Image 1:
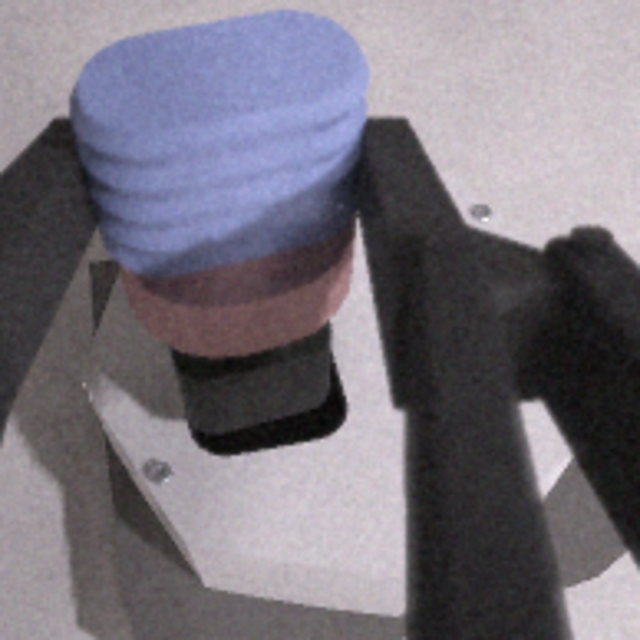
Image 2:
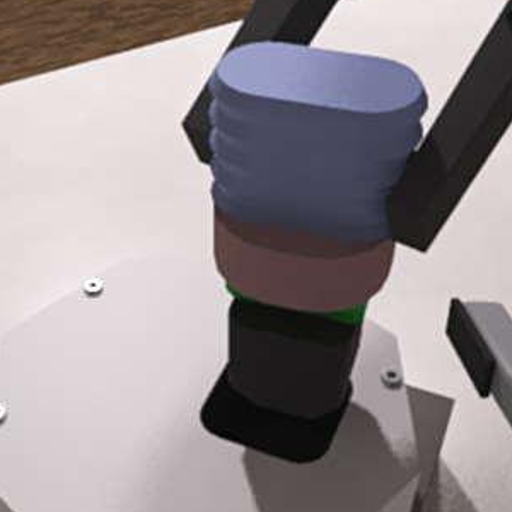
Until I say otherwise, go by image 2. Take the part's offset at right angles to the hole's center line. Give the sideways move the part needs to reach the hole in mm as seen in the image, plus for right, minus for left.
-3.6 mm
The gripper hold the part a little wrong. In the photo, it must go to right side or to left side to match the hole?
Left side
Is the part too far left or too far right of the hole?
right
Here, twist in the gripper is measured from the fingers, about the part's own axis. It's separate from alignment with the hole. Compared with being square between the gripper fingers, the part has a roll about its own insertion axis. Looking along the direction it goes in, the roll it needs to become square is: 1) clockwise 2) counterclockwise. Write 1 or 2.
1
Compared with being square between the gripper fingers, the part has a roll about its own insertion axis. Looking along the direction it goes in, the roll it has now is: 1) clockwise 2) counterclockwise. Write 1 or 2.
2
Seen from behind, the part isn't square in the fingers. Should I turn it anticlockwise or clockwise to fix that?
clockwise
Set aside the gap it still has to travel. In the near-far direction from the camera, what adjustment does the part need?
Move it nearer the camera.
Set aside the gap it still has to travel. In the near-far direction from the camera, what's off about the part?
It's too far from the camera.
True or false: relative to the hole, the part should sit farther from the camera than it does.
False
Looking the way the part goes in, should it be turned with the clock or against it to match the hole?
With it
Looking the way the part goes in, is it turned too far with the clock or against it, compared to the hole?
Against it
